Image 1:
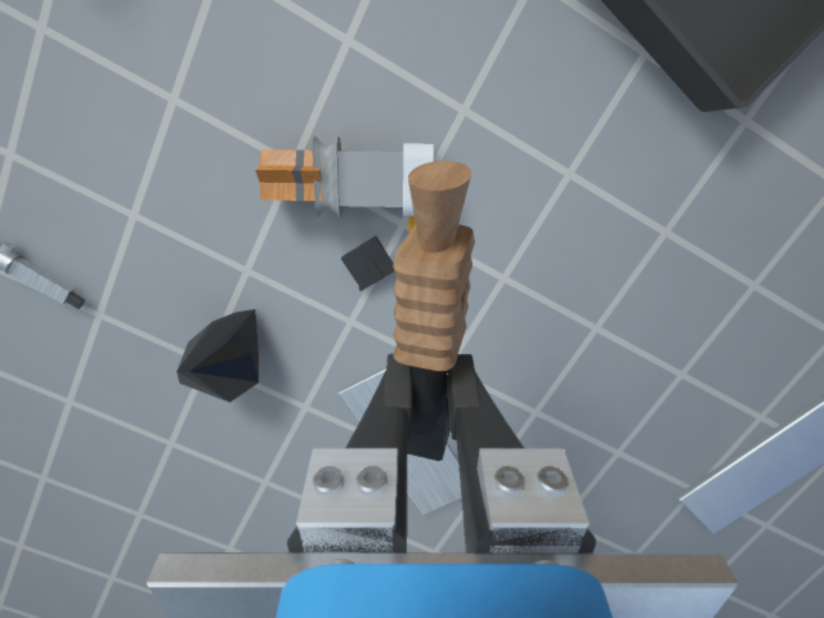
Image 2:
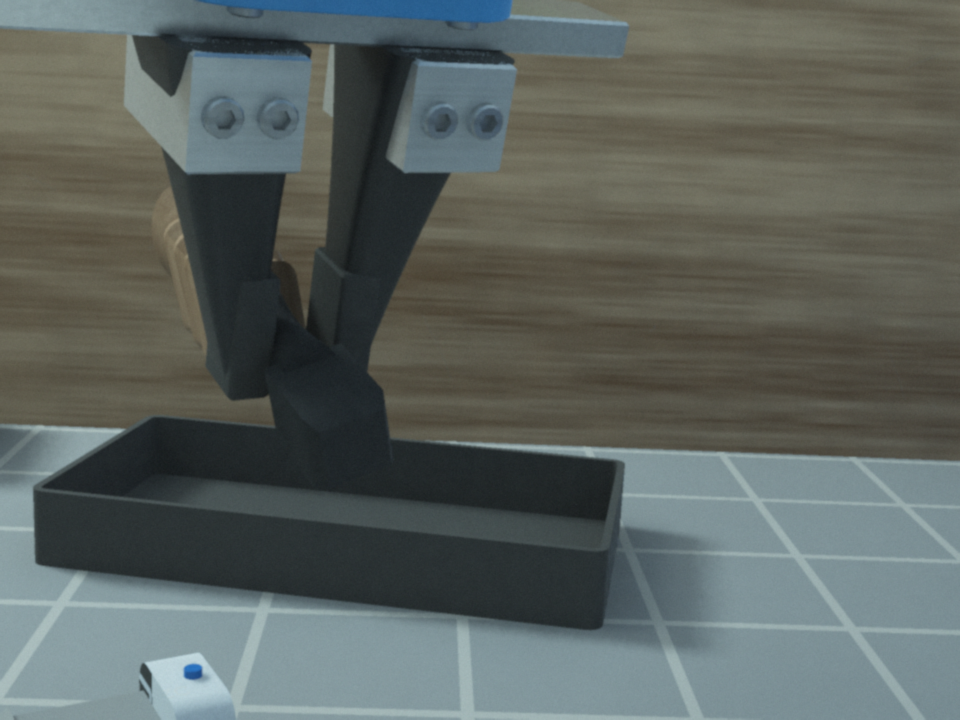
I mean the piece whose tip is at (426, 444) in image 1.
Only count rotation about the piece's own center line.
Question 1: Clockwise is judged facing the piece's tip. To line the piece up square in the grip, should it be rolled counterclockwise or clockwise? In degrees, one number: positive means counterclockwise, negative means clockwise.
-15
